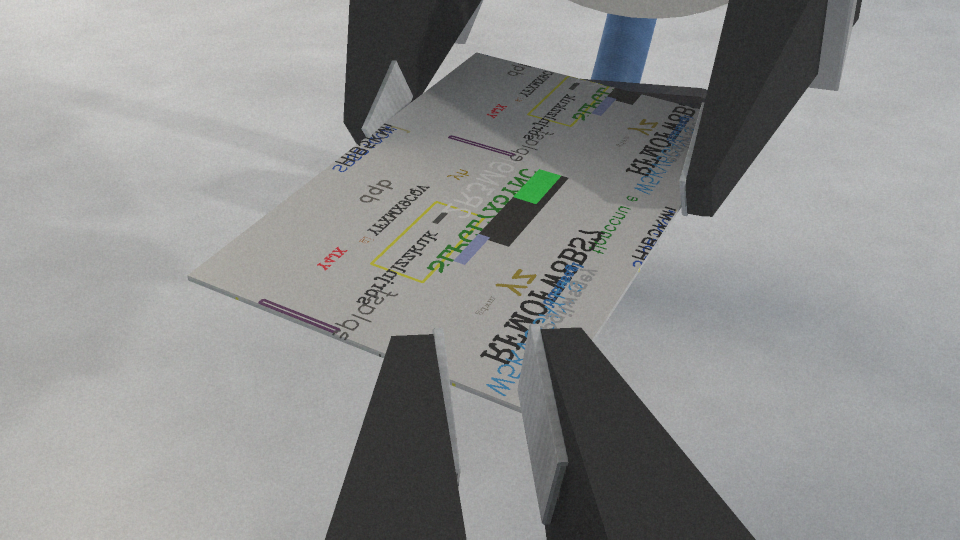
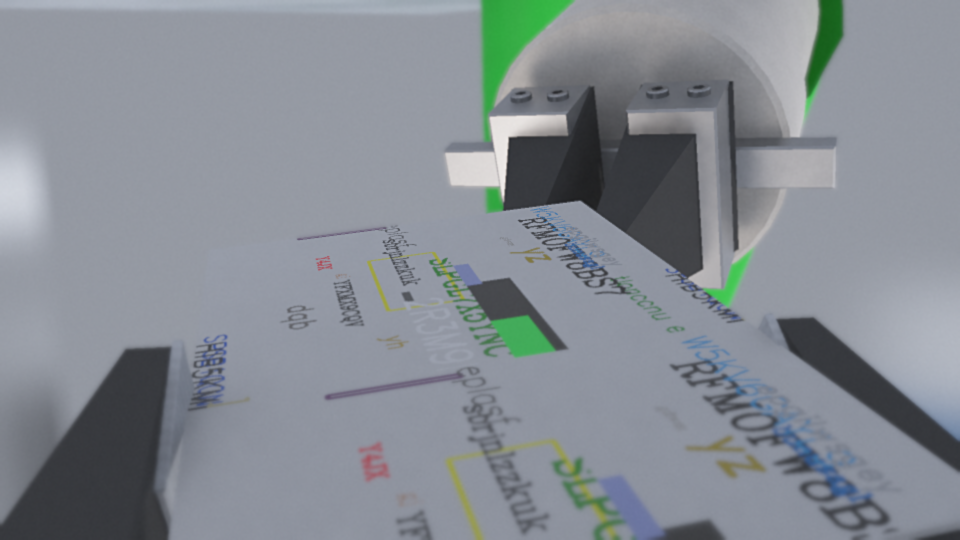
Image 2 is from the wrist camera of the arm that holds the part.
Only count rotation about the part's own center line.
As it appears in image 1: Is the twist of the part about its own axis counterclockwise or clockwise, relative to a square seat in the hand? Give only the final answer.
Clockwise
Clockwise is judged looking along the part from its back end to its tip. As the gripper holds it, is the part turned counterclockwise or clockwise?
Counterclockwise
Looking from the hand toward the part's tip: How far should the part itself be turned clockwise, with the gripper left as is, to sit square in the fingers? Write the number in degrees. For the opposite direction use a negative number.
5
